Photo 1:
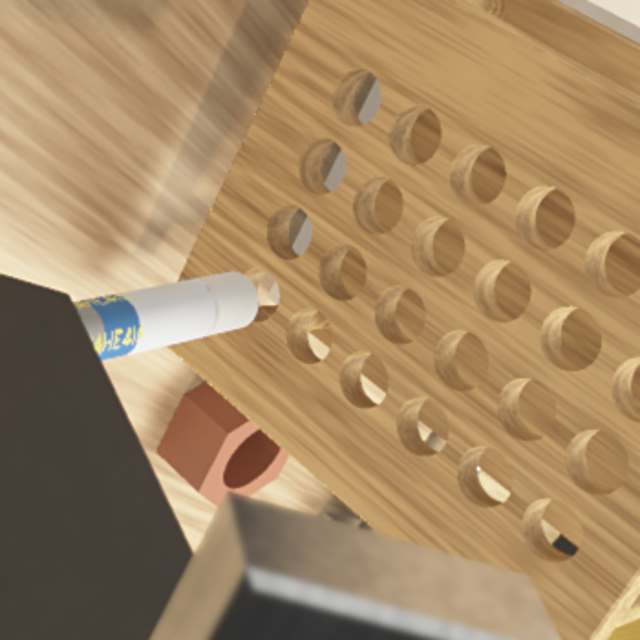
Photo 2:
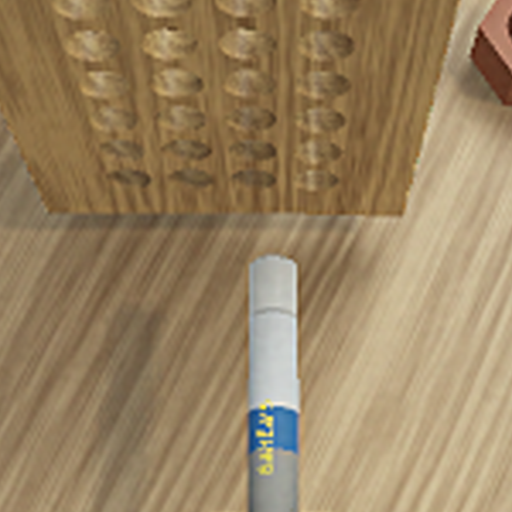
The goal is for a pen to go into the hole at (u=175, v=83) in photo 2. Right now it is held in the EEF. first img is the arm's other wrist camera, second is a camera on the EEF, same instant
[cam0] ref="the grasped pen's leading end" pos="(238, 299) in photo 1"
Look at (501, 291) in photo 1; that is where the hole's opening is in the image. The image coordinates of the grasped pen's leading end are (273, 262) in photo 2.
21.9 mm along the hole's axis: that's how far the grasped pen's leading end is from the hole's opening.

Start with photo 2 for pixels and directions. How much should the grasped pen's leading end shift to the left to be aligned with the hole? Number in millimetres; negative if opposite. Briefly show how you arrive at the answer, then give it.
Leading end at (273, 262), hole at (175, 83)
Gap along the axis ≈ 21.9 mm
Pushed straight in, it lands at (275, 152)
Its miss has a component of 102.3 px to the right
Scale that way ≈ 5.87 px/mm
Offset = 102.3 / 5.87 = 17.4 mm
=> +17.4
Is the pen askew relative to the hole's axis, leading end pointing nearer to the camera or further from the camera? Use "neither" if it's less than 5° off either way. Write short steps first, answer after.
If it were straight, the pen would be seen about 68° from end-on
It's seen about 61° from end-on
Its back end leans 68 - 61 = 7° nearer to the camera, so its leading end points further from the camera
=> Further
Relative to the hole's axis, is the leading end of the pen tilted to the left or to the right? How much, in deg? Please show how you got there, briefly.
Leading end at (273, 262)
30 mm back along its center line: (273, 423)
If it were straight, that would be at (269, 429)
The difference has a component of 2.5 px to the right
At about 6.04 px/mm, that's 2.5 / 6.04 = 0.4 mm
Its back end leans asin(0.4 / 30) = 1° that way, so its leading end points to the left
=> 1° left
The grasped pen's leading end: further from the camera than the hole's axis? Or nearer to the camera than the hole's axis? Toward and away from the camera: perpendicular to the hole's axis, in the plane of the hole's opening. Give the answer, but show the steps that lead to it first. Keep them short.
Photo 2: leading end at (273, 262), hole at (175, 83)
Photo 1: leading end at (238, 299), hole at (501, 291)
Let g be the gap along the axis, d the offset away from photo 2's camera, and s the offset to the right in photo 2
s ≈ 17.4 mm
In photo 2 it looks 30.2 mm out along the axis: 0.86 g + 0.52 d - 0.03 s = 30.2
In photo 1 it looks -1.3 mm across the axis (down is positive): -0.64 d + 0.77 s = -1.3
Solving: g = 21.8 mm, d = 23.0 mm
=> Further
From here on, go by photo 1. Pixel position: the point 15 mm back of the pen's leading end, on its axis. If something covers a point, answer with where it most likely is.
(176, 312)
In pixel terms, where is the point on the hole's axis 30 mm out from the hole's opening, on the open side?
(377, 299)
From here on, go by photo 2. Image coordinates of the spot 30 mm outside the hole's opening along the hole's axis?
(165, 251)
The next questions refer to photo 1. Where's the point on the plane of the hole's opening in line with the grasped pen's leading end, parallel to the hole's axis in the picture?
(328, 294)
